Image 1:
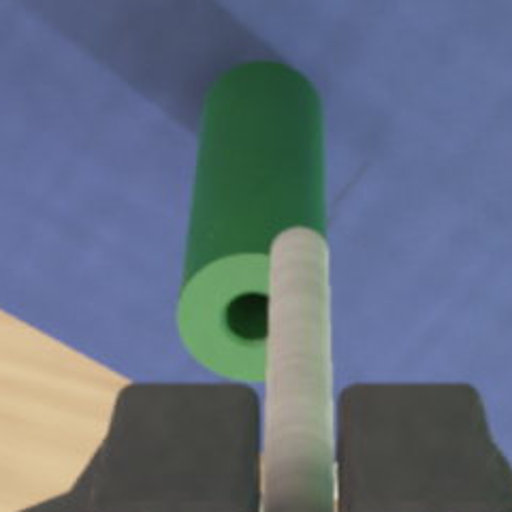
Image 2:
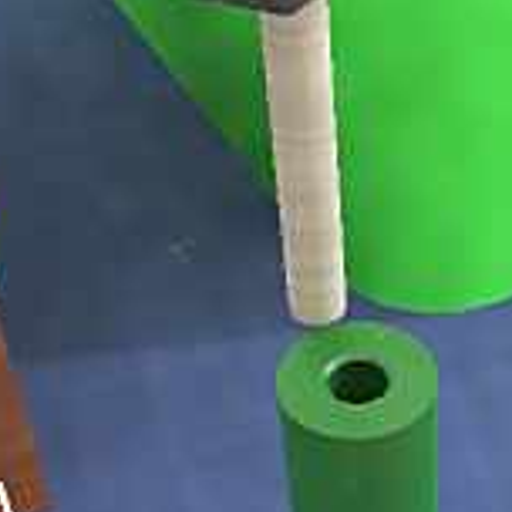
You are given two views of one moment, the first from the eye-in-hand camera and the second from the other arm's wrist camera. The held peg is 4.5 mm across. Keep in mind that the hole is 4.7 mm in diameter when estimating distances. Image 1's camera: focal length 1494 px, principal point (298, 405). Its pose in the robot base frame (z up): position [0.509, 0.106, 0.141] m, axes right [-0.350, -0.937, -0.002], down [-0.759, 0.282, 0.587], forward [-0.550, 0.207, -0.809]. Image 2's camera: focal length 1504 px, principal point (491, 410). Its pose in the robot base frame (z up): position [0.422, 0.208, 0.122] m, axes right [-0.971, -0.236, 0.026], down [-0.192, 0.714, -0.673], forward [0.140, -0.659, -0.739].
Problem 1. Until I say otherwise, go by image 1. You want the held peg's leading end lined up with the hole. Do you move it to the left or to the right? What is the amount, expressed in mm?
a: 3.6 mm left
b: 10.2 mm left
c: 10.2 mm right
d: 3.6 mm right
a
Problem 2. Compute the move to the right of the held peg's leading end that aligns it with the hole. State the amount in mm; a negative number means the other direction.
-3.6
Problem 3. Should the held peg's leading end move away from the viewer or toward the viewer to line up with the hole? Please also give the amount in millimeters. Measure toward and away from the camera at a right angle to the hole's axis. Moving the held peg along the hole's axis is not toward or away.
Away, 6.9 mm
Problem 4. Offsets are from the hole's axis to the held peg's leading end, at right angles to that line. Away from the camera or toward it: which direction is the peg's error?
Toward the camera.
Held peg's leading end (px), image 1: (299, 251)
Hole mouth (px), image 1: (253, 319)
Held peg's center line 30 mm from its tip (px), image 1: (298, 493)
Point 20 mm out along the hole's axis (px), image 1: (245, 472)
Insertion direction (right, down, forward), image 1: [0.00, -0.59, 0.81]
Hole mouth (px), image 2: (357, 378)
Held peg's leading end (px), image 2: (317, 308)
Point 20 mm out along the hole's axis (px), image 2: (345, 172)
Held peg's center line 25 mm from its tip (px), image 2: (296, 39)
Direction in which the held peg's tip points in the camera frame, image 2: [-0.03, 0.67, 0.74]
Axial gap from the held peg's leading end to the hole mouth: 0.7 mm
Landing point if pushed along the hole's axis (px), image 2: (318, 314)
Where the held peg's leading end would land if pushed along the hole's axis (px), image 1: (299, 246)
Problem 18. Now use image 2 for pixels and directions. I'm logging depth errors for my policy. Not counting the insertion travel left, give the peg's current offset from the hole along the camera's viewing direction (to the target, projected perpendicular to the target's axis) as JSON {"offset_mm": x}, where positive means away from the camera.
{"offset_mm": 7.3}
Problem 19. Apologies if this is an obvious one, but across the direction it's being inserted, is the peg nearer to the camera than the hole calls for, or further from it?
further
